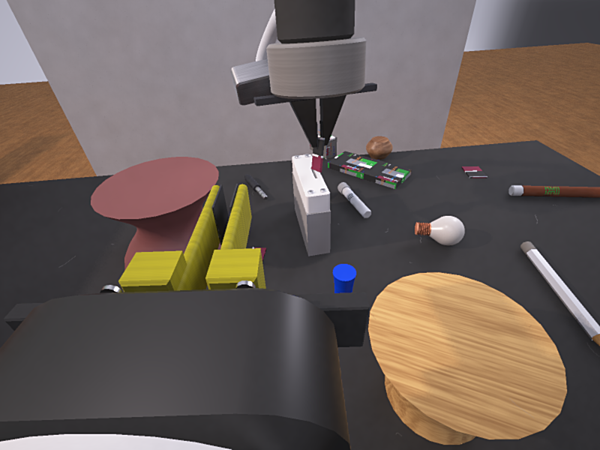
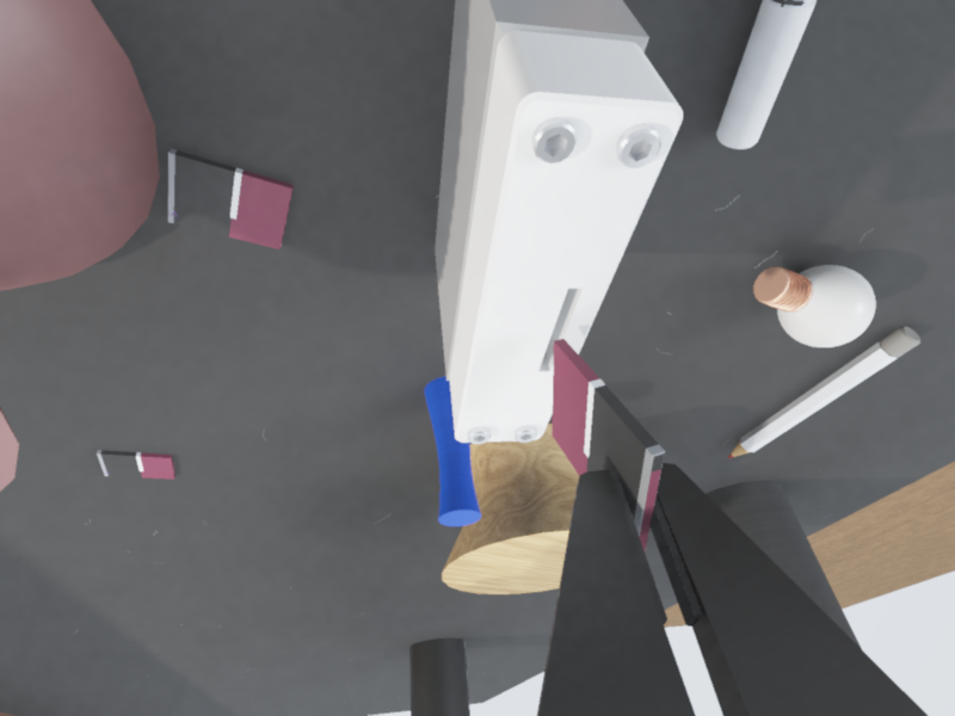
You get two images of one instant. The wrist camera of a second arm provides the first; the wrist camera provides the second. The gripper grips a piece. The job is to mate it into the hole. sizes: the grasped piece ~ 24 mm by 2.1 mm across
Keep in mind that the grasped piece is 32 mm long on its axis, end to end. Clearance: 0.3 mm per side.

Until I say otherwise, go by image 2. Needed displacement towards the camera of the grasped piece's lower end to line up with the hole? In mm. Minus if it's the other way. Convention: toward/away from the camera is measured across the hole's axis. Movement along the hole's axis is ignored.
9
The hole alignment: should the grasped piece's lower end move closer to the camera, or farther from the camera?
Closer
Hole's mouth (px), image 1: (313, 172)
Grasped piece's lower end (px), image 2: (557, 389)
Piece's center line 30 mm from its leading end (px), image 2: (641, 500)
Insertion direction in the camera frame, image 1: [0.05, 0.79, 0.61]
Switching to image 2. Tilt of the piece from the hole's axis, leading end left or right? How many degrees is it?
Left, 17.0°
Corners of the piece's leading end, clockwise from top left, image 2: (553, 340), (563, 337), (560, 431), (551, 434)
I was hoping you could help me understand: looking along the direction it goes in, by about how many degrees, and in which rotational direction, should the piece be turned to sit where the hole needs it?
7.4° clockwise
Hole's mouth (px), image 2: (558, 333)
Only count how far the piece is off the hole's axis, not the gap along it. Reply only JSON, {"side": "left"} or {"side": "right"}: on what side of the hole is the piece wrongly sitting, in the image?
{"side": "left"}
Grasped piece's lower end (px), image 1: (316, 170)
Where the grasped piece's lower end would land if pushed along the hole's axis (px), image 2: (550, 362)
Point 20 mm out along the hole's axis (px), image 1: (313, 154)
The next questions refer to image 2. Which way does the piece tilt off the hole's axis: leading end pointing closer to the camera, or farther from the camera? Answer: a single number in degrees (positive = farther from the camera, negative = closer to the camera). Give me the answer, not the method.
14.0
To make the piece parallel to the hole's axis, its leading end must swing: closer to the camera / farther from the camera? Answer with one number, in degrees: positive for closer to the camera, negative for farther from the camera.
14.0
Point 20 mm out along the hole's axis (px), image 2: (581, 422)
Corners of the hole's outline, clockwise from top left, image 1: (310, 167), (312, 167), (317, 178), (315, 178)
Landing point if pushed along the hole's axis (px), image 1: (316, 176)
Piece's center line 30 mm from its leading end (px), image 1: (319, 139)
